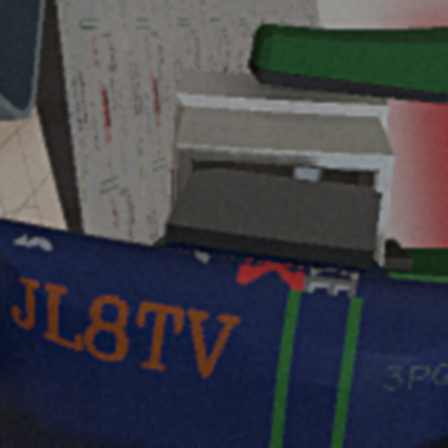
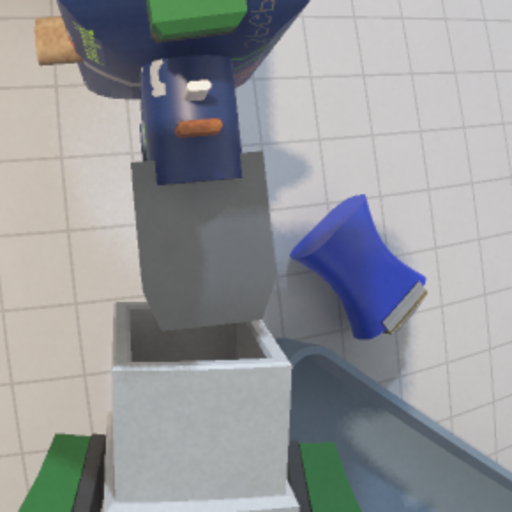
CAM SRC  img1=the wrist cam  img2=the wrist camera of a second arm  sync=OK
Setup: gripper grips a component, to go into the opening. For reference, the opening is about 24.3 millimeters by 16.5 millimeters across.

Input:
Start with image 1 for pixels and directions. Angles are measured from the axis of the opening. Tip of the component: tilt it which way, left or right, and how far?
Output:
9.9° to the left
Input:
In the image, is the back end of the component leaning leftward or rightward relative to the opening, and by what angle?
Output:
Leftward, 9.9°
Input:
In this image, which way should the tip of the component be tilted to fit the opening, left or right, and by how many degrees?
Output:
Left, 9.9 degrees
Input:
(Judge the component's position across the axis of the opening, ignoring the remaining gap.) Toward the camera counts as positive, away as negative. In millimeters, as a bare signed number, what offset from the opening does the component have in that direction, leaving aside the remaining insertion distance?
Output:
2
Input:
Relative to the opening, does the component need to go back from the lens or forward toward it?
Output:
Back from the lens, 2 mm.
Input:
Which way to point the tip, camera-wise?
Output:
Away from the camera.
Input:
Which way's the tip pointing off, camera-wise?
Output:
Toward the camera.
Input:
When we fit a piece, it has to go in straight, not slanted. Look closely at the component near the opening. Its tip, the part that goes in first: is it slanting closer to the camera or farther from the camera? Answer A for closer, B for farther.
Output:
A
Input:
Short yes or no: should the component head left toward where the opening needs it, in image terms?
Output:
Yes
